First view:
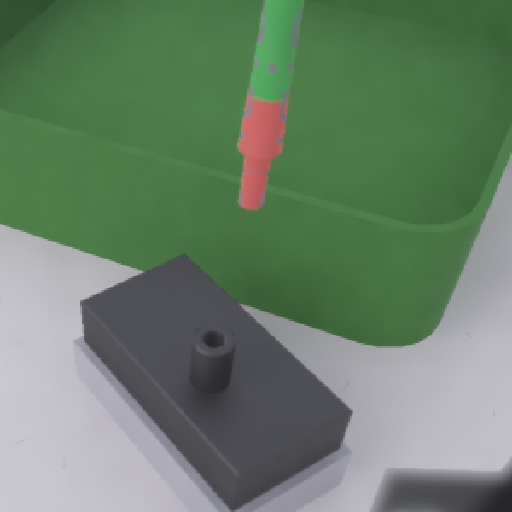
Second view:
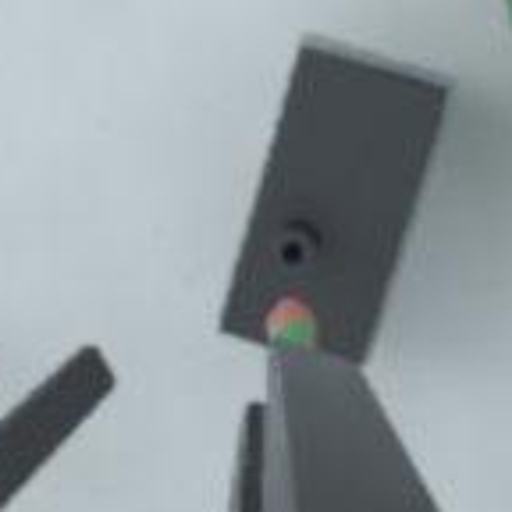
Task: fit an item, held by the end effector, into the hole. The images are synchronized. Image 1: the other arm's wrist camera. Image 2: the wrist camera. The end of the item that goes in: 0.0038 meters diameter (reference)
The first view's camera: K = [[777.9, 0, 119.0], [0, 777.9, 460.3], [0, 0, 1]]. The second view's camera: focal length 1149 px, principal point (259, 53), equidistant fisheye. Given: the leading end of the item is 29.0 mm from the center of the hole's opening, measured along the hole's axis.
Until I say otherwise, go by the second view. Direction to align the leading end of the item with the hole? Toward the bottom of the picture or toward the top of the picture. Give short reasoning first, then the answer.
Leading end at (289, 311), hole at (292, 254)
Gap along the axis ≈ 29.0 mm
Pushed straight in, it lands at (310, 266)
Its miss has a component of 12.2 px toward the bottom of the picture
Scale that way ≈ 5.61 px/mm
Offset = 12.2 / 5.61 = 2.2 mm
Answer: up

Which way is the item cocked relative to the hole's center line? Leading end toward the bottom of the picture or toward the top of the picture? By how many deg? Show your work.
Leading end at (289, 311)
10 mm back along its center line: (291, 327)
If it were straight, that would be at (281, 330)
The difference has a component of 3.4 px toward the top of the picture
At about 6.79 px/mm, that's 3.4 / 6.79 = 0.5 mm
Its rear end leans asin(0.5 / 10) = 3° that way, so its leading end points toward the bottom of the picture
Answer: down, 3 degrees

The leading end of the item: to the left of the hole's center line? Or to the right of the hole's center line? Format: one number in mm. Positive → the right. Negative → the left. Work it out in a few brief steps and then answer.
Leading end at (289, 311), hole at (292, 254)
Gap along the axis ≈ 29.0 mm
Pushed straight in, it lands at (310, 266)
Its miss has a component of 17.9 px to the right
Scale that way ≈ 5.75 px/mm
Offset = 17.9 / 5.75 = 3.1 mm
Answer: 3.1

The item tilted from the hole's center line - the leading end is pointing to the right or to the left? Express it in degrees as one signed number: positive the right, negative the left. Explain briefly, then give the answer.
Leading end at (289, 311)
10 mm back along its center line: (291, 327)
If it were straight, that would be at (281, 330)
The difference has a component of 10.4 px to the right
At about 7.1 px/mm, that's 10.4 / 7.1 = 1.5 mm
Its rear end leans asin(1.5 / 10) = 9° that way, so its leading end points to the left
Answer: -9
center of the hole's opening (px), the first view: (214, 338)
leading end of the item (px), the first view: (250, 203)
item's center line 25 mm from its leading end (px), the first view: (279, 29)
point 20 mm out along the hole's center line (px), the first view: (222, 253)
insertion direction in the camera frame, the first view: [0.03, 0.58, 0.81]
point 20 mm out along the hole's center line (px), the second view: (276, 282)
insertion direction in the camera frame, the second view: [0.15, -0.05, 0.99]
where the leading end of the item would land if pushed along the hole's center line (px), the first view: (233, 334)

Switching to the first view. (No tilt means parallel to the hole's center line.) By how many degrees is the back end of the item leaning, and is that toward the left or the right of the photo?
2°, toward the right.

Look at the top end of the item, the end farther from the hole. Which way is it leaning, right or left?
Right
